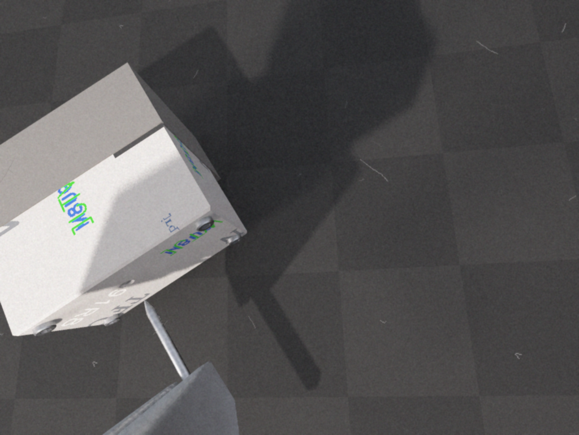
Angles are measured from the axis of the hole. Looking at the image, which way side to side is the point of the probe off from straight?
Left

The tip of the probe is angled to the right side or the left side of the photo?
It is angled to the left side.

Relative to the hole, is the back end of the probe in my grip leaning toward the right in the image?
Yes

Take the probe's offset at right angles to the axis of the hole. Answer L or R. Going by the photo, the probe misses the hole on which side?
R

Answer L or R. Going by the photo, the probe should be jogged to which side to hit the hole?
L
